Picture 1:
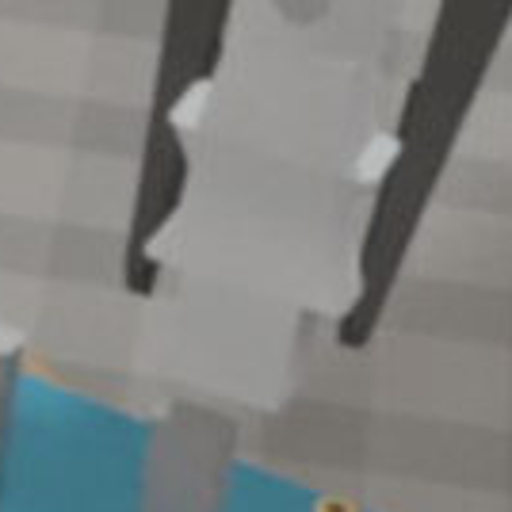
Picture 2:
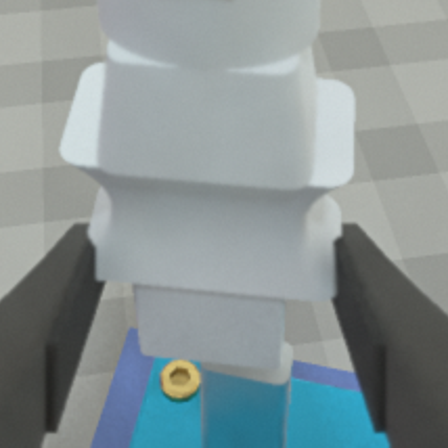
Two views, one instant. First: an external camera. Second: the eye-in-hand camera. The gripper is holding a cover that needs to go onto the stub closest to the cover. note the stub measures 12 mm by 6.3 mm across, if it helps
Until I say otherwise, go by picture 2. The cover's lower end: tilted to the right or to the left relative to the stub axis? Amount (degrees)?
right, 1 deg
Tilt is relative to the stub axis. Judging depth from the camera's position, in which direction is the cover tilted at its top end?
Toward the camera's position
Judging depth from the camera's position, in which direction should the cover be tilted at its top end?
Away from the camera's position
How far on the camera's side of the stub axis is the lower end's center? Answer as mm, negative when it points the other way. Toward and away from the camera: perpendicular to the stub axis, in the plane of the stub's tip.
0
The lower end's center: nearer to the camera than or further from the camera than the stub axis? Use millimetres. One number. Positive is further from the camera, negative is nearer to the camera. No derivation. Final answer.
0
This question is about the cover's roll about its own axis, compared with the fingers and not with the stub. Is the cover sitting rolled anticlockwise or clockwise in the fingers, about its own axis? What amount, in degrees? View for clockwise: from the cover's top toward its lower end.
clockwise, 7 deg
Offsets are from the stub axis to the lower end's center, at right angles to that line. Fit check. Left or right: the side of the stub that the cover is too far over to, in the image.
Left
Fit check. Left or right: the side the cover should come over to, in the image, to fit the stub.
Right
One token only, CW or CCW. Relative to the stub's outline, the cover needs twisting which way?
CW
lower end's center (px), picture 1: (232, 376)
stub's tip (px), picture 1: (195, 417)
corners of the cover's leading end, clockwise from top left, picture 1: (188, 337), (305, 376), (278, 416), (159, 377)
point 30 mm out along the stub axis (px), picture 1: (227, 240)
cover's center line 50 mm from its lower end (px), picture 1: (302, 51)
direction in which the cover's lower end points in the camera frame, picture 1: [-0.11, 0.73, 0.67]
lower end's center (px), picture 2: (215, 318)
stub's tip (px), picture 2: (246, 355)
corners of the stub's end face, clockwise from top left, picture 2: (207, 326), (295, 343), (287, 386), (197, 368)
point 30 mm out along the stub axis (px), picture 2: (251, 205)
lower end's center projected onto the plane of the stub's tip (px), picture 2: (215, 356)
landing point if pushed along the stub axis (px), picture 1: (223, 424)
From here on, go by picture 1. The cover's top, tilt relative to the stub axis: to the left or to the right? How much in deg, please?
right, 1 deg
